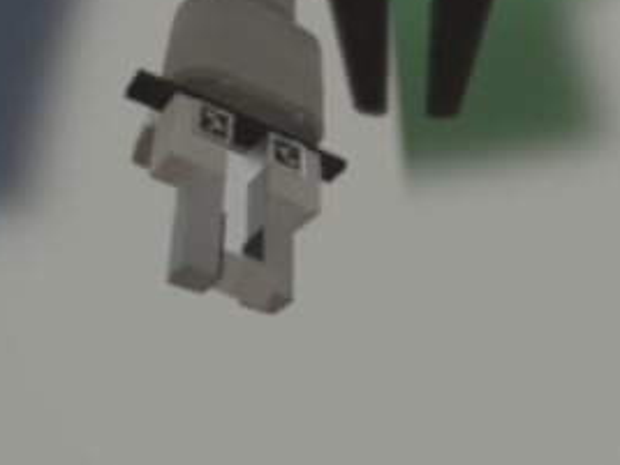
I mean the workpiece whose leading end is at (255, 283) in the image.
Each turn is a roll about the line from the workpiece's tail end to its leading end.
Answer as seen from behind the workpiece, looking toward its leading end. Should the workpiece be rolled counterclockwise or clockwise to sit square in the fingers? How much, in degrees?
5.4° clockwise
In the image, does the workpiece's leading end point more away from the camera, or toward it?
toward
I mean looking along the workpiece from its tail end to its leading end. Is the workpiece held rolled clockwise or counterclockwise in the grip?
counterclockwise
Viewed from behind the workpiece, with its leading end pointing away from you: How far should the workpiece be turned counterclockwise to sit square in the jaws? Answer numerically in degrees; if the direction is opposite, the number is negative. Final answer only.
-5.4
